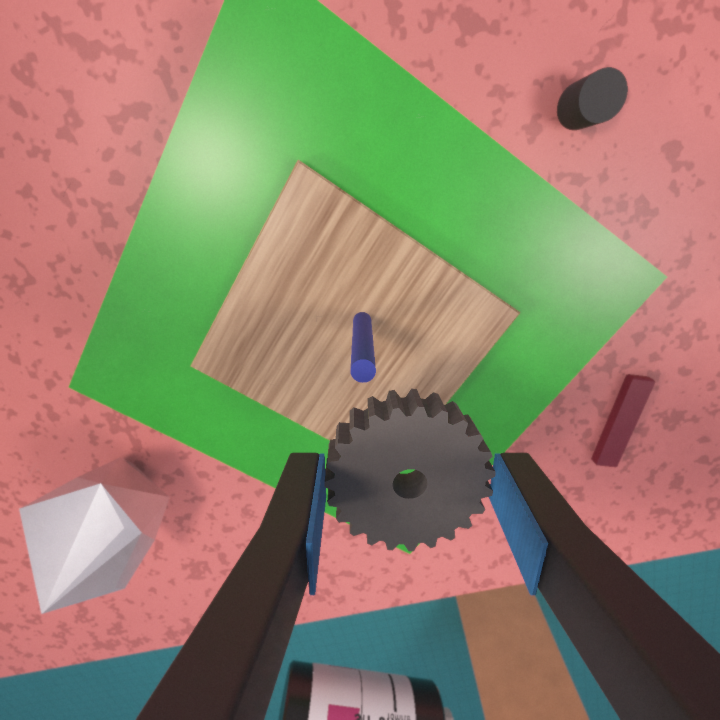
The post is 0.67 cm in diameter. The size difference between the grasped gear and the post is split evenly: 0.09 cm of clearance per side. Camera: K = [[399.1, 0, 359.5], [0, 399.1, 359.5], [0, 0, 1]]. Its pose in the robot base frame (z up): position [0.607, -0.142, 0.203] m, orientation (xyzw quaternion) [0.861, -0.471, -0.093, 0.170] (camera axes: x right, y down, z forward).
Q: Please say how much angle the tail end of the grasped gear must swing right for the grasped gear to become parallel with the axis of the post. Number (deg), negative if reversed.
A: -2
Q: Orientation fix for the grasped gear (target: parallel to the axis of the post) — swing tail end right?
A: no
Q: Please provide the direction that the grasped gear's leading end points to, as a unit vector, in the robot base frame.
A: [-0.06, -0.01, -1.00]
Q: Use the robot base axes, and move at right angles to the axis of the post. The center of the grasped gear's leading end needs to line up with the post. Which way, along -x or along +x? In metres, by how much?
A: 0.0131 m +x
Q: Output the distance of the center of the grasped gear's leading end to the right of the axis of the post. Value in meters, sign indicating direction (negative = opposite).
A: 0.0083
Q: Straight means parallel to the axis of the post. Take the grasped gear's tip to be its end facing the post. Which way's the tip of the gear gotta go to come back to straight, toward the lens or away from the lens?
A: Toward
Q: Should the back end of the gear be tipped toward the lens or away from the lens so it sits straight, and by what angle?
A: Away from the lens, 3°
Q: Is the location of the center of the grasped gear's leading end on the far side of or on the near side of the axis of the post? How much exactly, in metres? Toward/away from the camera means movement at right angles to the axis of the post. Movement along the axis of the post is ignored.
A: 0.0237 m to the far side
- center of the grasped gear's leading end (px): (404, 460)
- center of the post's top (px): (363, 371)
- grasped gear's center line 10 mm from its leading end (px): (409, 483)
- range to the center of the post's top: 10.4 cm
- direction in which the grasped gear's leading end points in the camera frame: [-0.02, -0.33, 0.94]
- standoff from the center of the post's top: 0.0074 m
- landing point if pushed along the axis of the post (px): (401, 444)
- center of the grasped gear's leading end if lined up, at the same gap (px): (363, 383)
